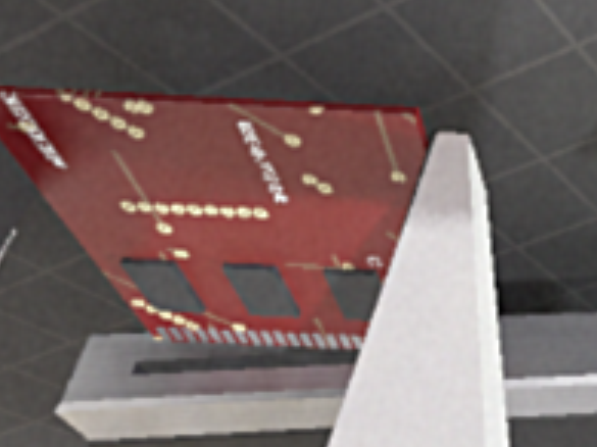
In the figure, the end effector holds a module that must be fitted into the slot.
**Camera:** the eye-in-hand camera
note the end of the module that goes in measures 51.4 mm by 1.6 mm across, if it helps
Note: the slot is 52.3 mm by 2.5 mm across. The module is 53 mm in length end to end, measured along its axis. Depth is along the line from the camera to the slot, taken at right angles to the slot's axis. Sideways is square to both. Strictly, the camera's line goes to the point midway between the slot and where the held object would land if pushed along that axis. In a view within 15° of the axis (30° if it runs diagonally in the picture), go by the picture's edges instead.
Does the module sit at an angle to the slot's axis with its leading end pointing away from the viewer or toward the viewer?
Toward

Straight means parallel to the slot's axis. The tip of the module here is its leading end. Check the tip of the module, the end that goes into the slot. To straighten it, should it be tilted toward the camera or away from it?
Away from it

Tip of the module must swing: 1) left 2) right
2

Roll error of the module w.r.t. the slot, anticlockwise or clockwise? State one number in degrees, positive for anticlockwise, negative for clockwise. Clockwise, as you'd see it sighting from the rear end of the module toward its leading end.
-6

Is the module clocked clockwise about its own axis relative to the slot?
Yes

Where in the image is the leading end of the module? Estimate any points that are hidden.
[323, 343]

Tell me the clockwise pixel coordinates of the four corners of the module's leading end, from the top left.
[165, 332], [483, 346], [481, 355], [160, 340]

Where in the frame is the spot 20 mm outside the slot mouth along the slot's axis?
[262, 292]

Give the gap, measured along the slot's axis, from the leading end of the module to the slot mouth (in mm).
3.0

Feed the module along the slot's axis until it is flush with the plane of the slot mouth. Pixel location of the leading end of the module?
[328, 352]

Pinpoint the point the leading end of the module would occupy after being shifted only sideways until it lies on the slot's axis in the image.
[300, 350]
